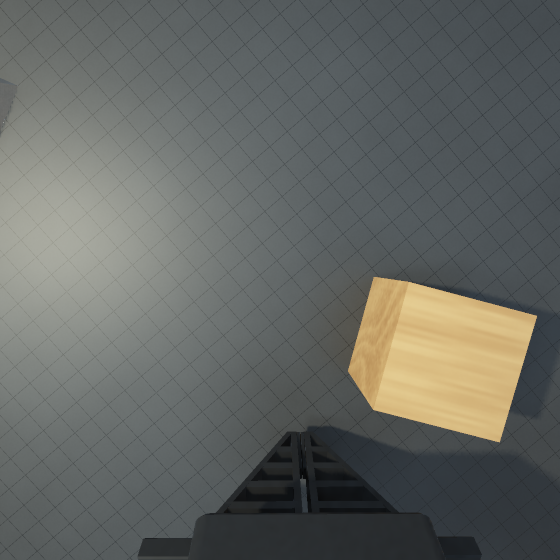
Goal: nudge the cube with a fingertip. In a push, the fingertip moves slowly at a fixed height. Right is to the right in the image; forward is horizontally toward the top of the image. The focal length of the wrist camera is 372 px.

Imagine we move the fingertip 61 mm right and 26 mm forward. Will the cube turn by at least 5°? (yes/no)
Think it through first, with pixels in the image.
The push goes from [299, 437] to [443, 376].
In the image, it goes mostly right.
The center of mass is at [427, 347]. Projected to the push's height, it's at [417, 341].
The push's line passes below the center of mass.
Pushing right, below the center of mass, turns it counterclockwise.
Answer: yes

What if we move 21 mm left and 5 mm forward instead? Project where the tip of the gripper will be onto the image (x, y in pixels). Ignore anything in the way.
[250, 426]

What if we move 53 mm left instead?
[175, 437]

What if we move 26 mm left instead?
[238, 437]

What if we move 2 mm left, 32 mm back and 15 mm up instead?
[297, 534]
